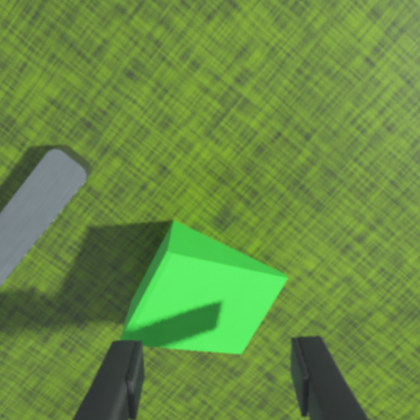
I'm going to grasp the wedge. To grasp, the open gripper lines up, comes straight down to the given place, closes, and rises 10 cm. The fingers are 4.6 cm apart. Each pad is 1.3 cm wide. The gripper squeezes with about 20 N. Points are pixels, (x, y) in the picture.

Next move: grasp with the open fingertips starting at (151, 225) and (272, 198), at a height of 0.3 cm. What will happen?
A finger catches its edge, and pushes it aside.
